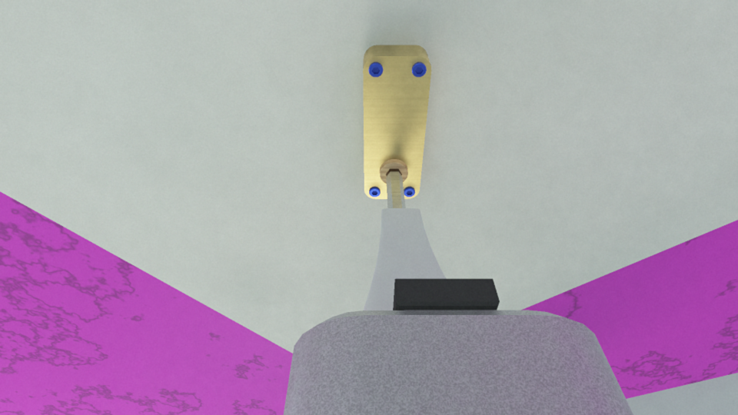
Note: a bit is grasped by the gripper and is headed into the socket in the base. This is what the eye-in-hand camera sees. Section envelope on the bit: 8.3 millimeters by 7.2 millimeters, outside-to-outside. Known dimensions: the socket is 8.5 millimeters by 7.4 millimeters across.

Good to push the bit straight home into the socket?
Yes. It's lined up and straight, so push it straight in.
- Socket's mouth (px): (393, 174)
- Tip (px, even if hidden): (394, 176)
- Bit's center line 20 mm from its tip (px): (396, 202)
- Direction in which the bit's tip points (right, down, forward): [0.00, -0.64, 0.77]
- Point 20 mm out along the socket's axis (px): (395, 199)
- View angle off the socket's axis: 36 degrees
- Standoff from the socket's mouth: 2.0 mm
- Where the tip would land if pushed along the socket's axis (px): (393, 174)
